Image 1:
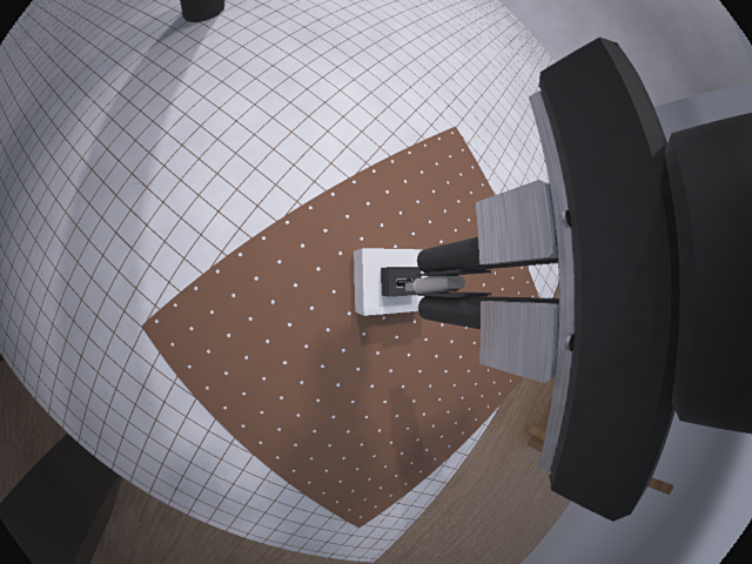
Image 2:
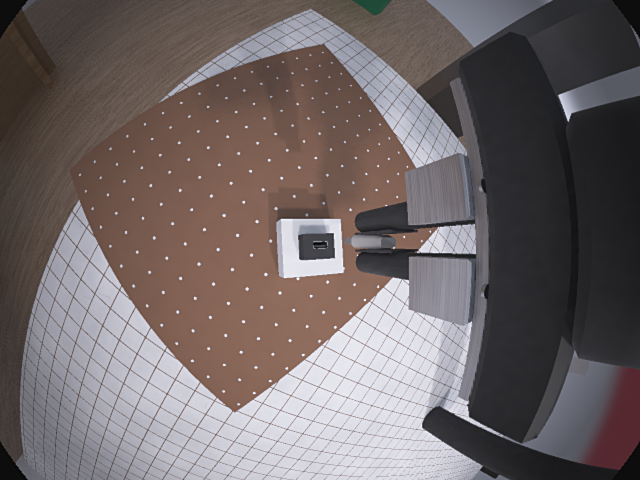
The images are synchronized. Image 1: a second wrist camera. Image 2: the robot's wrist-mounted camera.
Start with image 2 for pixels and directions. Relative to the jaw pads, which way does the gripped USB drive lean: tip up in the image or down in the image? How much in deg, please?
3° up
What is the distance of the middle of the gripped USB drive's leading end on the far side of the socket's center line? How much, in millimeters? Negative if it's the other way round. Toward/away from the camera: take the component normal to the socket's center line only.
10.8
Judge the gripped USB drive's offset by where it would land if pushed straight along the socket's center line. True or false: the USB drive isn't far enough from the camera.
False
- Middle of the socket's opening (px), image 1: [404, 282]
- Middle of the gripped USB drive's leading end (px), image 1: [414, 286]
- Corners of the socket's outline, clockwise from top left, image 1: [396, 279], [412, 279], [412, 286], [396, 286]
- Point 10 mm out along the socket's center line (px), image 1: [411, 283]
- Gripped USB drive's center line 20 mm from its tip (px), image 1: [432, 284]
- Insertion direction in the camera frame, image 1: [-0.37, -0.02, 0.93]
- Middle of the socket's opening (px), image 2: [320, 244]
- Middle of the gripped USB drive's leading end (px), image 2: [351, 240]
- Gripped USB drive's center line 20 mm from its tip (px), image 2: [367, 241]
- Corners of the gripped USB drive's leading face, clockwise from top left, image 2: [344, 237], [359, 237], [359, 243], [344, 243]
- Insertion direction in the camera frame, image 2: [-0.36, 0.06, 0.93]
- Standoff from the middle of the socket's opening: 32.9 mm
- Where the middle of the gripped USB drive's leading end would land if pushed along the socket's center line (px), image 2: [332, 242]
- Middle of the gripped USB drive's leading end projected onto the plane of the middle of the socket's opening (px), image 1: [391, 285]
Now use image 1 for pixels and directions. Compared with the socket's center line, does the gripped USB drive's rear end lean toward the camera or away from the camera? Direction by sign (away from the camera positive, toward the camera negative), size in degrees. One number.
-1
